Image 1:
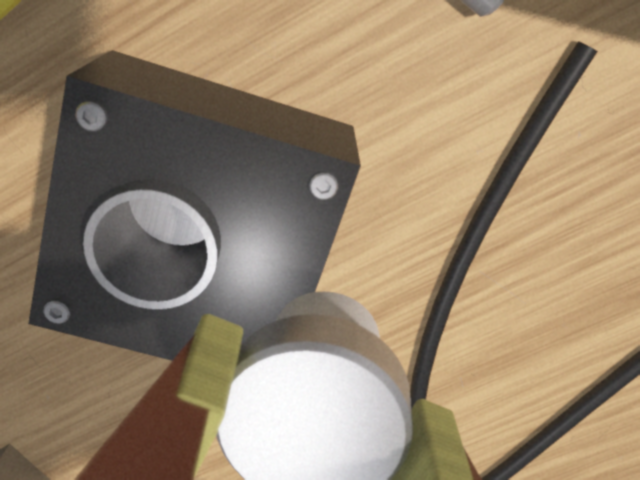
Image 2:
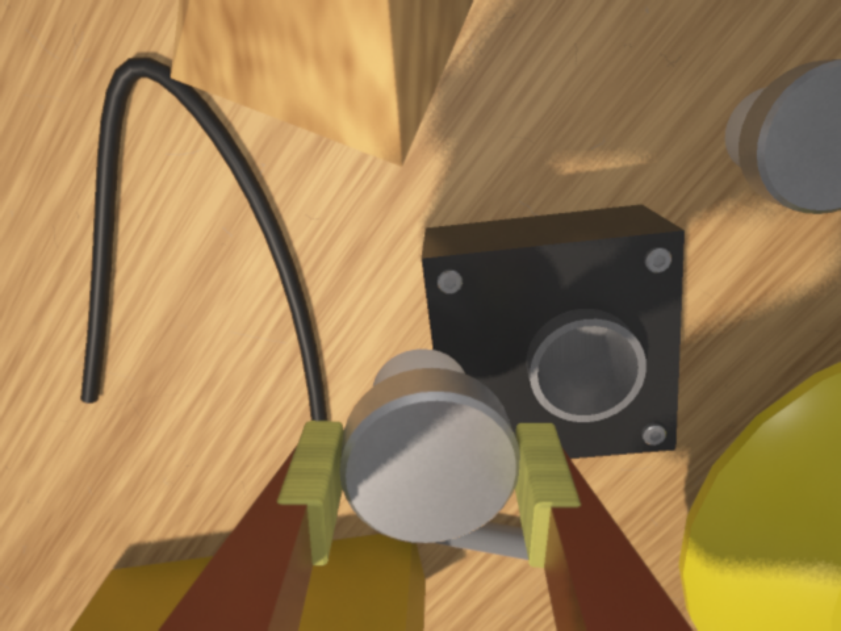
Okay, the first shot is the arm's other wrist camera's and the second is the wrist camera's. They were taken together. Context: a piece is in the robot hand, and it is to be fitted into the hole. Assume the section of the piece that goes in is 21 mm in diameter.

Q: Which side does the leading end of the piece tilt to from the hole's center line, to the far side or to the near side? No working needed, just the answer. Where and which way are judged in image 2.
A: Near side
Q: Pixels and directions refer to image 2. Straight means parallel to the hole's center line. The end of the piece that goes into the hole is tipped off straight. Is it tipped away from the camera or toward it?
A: toward
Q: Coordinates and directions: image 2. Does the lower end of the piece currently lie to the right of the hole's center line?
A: No
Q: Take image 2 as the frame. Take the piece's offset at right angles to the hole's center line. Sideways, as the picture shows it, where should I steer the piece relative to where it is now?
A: Further right
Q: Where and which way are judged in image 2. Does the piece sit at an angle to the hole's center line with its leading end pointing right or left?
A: Left
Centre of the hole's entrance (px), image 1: (150, 252)
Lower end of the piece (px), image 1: (325, 339)
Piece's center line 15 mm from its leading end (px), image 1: (318, 386)
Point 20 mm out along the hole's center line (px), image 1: (121, 307)
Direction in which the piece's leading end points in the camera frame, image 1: [0.09, -0.37, 0.92]
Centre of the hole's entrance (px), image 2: (587, 372)
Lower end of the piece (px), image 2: (420, 393)
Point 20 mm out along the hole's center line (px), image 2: (612, 422)
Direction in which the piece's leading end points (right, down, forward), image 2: [-0.09, -0.37, 0.92]
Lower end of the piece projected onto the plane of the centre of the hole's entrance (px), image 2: (422, 374)
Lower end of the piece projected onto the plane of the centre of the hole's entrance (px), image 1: (325, 315)
